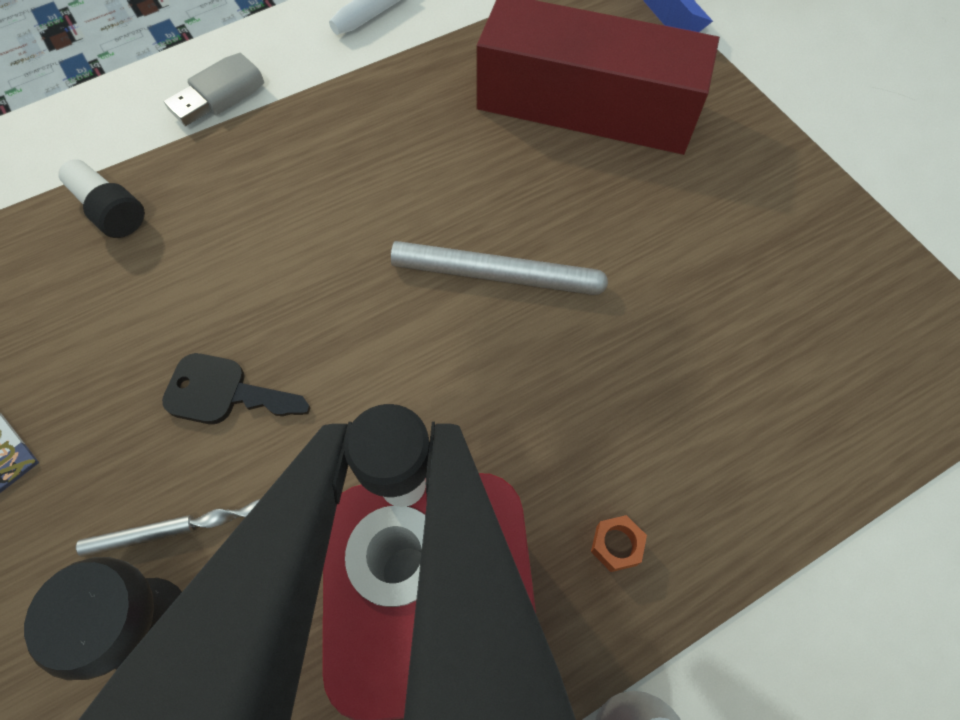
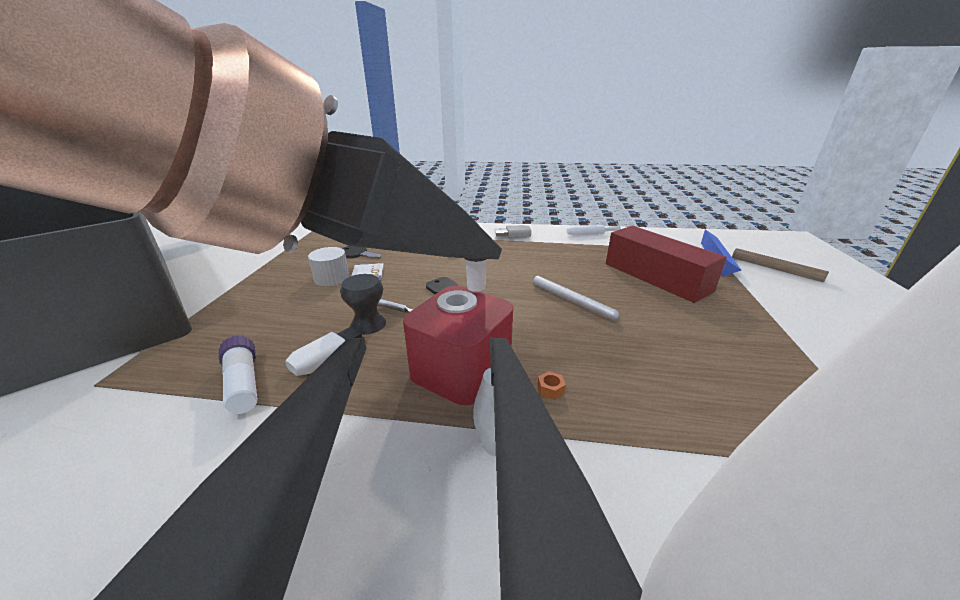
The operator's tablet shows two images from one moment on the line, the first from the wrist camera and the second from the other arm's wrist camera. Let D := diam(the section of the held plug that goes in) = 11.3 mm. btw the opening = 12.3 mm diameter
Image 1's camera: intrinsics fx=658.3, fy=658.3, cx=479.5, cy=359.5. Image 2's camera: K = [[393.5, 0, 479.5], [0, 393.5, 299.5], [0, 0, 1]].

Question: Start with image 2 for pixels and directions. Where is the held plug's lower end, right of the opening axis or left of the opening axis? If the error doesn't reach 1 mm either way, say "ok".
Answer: right

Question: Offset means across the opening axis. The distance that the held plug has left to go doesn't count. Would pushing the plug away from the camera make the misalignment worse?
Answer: Yes
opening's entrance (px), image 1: (394, 554)
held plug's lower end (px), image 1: (403, 484)
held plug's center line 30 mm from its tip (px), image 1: (386, 442)
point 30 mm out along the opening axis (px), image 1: (374, 526)
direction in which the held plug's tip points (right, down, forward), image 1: [0.00, 0.43, 0.90]
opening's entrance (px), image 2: (457, 300)
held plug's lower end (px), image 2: (476, 287)
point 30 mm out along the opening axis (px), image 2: (455, 249)
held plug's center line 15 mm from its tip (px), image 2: (476, 263)
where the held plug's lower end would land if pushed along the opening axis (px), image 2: (476, 290)
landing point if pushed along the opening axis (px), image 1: (403, 486)
